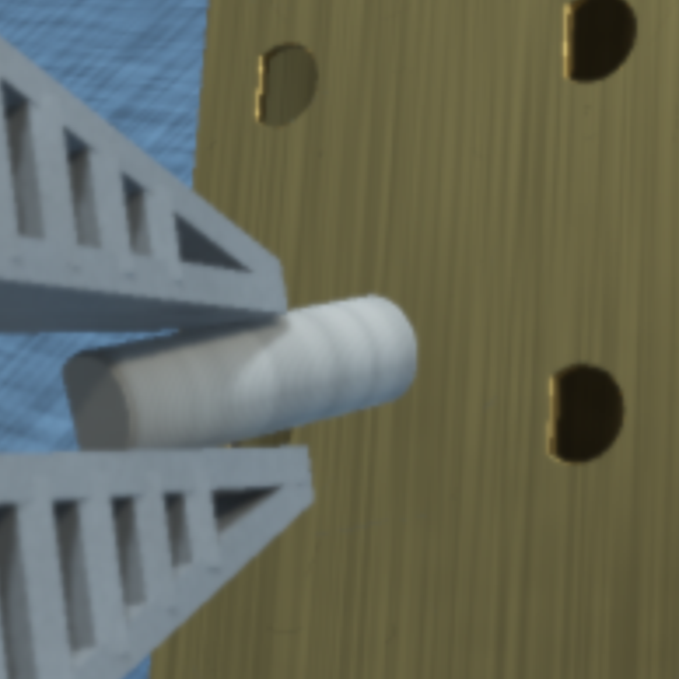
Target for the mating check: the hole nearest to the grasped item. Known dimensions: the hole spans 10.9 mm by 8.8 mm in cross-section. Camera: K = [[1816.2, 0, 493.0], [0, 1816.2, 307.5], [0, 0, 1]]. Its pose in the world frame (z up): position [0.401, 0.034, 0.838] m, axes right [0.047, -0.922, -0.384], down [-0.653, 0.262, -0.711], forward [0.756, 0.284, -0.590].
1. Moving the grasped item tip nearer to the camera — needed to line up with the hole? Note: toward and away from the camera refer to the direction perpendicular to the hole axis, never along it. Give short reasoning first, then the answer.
Tip at (379, 348), hole at (577, 413)
Gap along the axis ≈ 38.1 mm
Pushed straight in, it lands at (569, 418)
Its miss has a component of 6.0 px further from the camera
Scale that way ≈ 8.14 px/mm
Offset = 6.0 / 8.14 = 0.7 mm
=> yes
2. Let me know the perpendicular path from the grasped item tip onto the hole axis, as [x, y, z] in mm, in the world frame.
[0.1, -1.0, 0.3]
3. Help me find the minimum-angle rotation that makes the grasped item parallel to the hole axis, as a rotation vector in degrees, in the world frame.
[13, 16, 5]
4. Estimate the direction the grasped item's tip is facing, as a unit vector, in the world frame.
[0.71, -0.37, -0.60]
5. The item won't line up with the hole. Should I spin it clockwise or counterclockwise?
Spin it 7° clockwise.
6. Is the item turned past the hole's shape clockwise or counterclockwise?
counterclockwise
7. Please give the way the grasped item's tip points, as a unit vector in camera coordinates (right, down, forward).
[0.61, -0.13, 0.78]
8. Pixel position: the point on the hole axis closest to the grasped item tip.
(388, 343)
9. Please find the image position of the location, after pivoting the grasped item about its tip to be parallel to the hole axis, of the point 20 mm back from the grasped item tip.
(245, 300)
